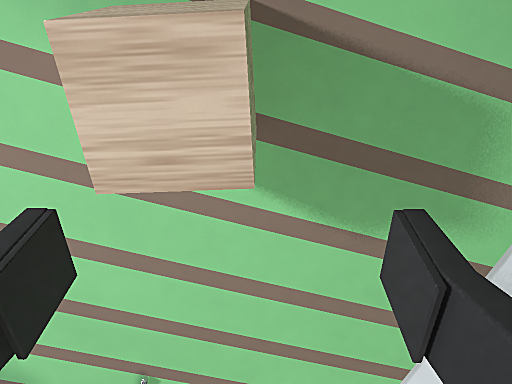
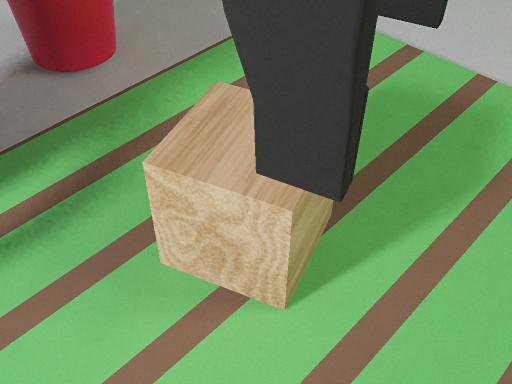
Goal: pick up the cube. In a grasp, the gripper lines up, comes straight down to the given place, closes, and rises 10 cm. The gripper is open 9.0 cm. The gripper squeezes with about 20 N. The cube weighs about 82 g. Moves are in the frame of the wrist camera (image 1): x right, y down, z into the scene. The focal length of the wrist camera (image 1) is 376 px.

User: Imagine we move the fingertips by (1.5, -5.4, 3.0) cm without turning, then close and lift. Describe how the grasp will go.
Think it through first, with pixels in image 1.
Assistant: Open fingertips: (149, 83) and (398, 82)
Their height above the table: 1.9 cm
Way in: a finger hits the cube at (120, 148).
Answer: A finger hits the cube on the way in.
